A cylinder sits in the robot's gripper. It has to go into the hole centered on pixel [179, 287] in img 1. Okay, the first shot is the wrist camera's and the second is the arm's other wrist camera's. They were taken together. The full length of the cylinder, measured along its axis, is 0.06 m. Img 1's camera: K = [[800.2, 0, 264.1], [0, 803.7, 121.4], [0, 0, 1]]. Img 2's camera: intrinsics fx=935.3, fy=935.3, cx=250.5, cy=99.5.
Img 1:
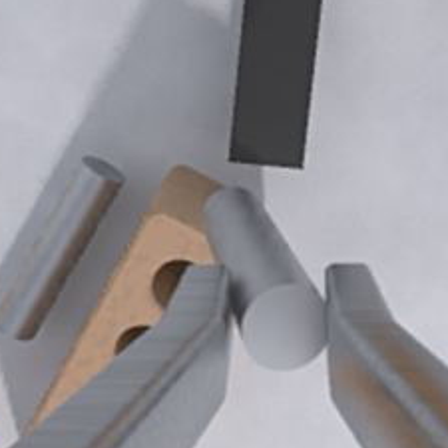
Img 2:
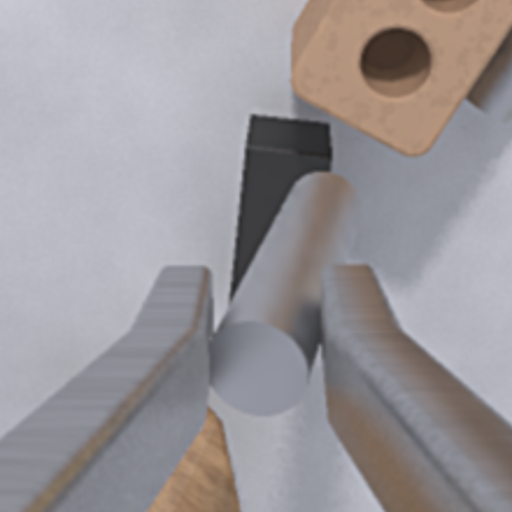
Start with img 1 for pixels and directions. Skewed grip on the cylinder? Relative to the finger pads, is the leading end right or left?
Left

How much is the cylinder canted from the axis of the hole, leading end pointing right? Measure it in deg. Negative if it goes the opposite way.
-10.6

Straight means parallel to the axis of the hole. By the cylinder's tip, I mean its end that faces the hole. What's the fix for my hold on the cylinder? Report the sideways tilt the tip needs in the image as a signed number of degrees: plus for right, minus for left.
10.6°

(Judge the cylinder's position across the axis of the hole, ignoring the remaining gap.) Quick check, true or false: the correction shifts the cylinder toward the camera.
False

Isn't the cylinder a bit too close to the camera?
Yes

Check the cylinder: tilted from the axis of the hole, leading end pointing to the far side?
Yes

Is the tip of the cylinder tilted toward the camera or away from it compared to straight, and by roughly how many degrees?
Away from the camera, 2.4°
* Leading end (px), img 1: (233, 217)
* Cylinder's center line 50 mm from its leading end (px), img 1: (275, 303)
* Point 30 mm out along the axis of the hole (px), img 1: (165, 339)
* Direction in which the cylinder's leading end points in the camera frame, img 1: [-0.18, -0.18, 0.97]
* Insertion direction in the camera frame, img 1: [0.00, -0.18, 0.98]
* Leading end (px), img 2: (324, 207)
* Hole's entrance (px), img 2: (396, 64)
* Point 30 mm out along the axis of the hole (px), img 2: (413, 104)
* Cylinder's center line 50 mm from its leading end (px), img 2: (270, 334)
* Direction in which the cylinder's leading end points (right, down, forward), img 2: [0.24, -0.27, 0.93]
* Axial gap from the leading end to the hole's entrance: 18.6 mm
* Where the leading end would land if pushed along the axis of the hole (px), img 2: (322, 174)
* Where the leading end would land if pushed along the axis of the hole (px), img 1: (236, 195)

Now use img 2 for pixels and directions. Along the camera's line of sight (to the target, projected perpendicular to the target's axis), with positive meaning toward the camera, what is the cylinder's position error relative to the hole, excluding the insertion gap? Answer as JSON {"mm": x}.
{"mm": -20.9}

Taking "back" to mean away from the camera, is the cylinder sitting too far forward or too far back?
too far back

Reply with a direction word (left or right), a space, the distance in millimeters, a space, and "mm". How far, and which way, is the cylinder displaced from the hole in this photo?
left 20.1 mm

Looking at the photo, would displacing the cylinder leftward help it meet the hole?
No
